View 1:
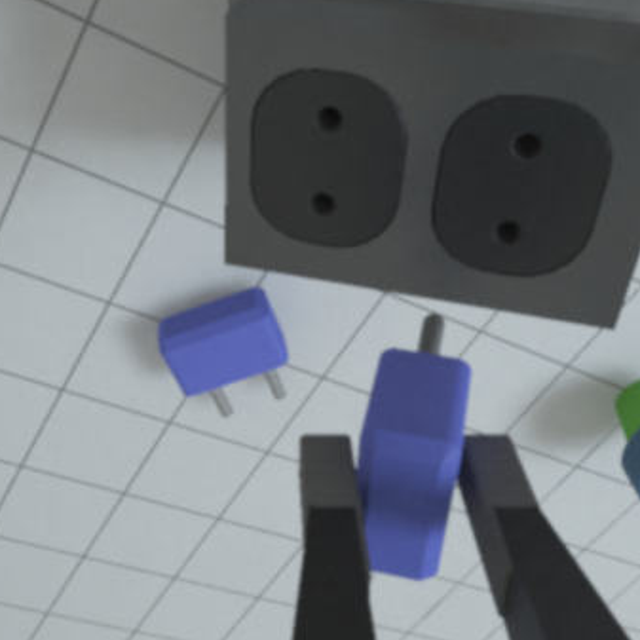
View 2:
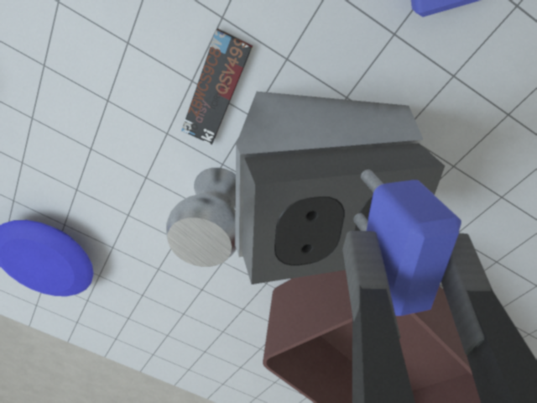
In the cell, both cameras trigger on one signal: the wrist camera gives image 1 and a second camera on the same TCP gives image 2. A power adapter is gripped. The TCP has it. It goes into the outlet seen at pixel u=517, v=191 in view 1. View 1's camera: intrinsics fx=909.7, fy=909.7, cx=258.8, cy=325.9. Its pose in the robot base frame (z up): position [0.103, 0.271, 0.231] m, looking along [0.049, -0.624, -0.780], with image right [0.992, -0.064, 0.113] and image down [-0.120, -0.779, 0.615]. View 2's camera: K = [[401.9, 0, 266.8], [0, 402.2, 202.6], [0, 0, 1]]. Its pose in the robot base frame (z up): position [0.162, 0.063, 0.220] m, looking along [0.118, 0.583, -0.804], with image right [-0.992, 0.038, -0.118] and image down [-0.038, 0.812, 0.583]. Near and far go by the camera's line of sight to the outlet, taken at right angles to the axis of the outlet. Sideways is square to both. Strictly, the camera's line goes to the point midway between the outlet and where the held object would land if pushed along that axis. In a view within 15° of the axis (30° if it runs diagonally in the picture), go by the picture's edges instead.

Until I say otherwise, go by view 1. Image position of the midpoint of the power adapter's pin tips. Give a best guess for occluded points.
(428,357)
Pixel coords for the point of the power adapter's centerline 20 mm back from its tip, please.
(415,426)
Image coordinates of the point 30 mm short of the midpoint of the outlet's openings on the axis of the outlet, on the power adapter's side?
(510,276)
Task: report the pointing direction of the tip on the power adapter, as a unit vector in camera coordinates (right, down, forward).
[0.26, -0.62, 0.74]
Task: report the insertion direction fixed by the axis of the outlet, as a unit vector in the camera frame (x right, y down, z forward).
[0.25, -0.59, 0.77]
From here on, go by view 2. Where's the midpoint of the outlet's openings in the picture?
(309,233)
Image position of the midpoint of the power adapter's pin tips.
(361,196)
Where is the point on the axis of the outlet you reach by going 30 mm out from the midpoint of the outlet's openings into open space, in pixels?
(335,283)
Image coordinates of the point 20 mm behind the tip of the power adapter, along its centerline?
(388,229)
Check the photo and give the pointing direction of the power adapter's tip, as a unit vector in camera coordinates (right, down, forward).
[-0.25, -0.55, 0.79]
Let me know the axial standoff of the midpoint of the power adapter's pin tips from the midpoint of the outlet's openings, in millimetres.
17
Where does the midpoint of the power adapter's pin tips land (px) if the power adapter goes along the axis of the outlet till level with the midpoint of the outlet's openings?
(343,172)
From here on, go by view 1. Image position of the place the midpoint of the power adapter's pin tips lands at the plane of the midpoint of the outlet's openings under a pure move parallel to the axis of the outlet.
(437,307)
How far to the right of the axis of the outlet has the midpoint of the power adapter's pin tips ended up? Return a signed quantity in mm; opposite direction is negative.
-13
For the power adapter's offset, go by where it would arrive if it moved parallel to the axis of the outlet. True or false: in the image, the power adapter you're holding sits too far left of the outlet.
True
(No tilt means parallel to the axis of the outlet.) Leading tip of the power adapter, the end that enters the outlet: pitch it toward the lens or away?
Away
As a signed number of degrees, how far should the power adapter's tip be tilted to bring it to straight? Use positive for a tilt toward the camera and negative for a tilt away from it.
-2°
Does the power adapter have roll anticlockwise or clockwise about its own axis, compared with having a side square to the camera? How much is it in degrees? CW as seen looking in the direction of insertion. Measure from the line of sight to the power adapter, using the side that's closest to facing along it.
2° anticlockwise
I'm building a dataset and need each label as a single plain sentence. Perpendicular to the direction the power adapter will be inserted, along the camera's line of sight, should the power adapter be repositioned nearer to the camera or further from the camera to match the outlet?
It should be repositioned nearer to the camera.
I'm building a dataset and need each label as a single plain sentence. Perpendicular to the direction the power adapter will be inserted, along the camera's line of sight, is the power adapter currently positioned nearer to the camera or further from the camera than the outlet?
It is positioned further from the camera.
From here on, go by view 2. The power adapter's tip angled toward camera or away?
away
